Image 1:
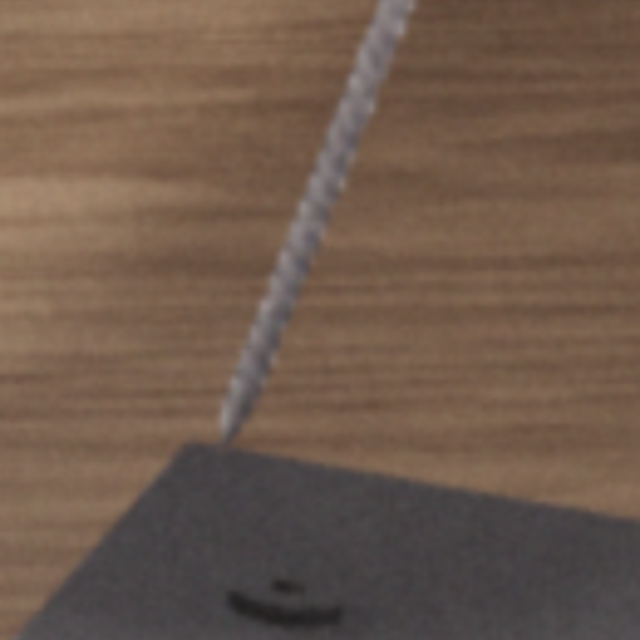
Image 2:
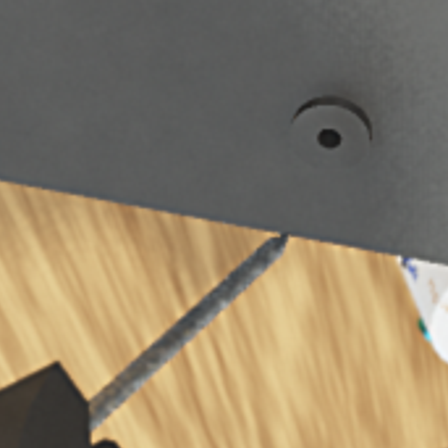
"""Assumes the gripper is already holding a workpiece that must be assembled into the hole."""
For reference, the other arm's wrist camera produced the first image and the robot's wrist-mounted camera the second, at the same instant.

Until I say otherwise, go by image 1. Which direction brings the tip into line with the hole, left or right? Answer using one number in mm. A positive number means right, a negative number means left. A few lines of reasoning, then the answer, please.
Tip at (220, 452), hole at (287, 587)
Gap along the axis ≈ 10.5 mm
Pushed straight in, it lands at (204, 563)
Its miss has a component of 85.3 px left
Scale that way ≈ 11.08 px/mm
Offset = 85.3 / 11.08 = 7.7 mm
So: 7.7

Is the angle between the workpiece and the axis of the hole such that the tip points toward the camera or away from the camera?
toward

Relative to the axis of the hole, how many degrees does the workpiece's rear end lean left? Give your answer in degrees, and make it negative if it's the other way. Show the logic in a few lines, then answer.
Tip at (220, 452)
30 mm back along its center line: (348, 127)
If it were straight, that would be at (269, 108)
The difference has a component of 80.7 px right
At about 11.72 px/mm, that's 80.7 / 11.72 = 6.9 mm
Its rear end leans asin(6.9 / 30) = 13° that way, so its tip points left
So: -13

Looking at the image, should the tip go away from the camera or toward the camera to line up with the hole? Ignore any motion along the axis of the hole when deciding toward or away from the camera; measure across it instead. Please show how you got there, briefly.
Image 1: tip at (220, 452), hole at (287, 587)
Image 2: tip at (289, 234), hole at (329, 138)
Let g be the gap along the axis, d the offset away from image 1's camera, and s the offset to the right in image 1
s ≈ -7.7 mm
In image 1 it looks 11.1 mm out along the axis: 0.95 g + 0.32 d + 0.01 s = 11.1
In image 2 it looks -1.6 mm across the axis (right is positive): -0.97 d - 0.24 s = -1.6
Solving: g = 10.6 mm, d = 3.6 mm
So: toward
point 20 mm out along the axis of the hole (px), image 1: (321, 369)
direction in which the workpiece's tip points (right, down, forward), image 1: [-0.35, 0.92, 0.18]
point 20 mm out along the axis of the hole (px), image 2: (300, 237)
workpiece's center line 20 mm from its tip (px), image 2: (215, 301)
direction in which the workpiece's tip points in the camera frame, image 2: [0.55, -0.50, 0.66]
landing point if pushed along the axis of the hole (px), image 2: (303, 184)

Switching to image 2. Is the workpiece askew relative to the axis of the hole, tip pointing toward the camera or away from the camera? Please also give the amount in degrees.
10 degrees away

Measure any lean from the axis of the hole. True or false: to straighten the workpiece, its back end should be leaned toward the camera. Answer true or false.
false

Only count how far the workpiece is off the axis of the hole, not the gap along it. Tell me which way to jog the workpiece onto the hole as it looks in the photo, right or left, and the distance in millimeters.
Right, 1.6 millimeters
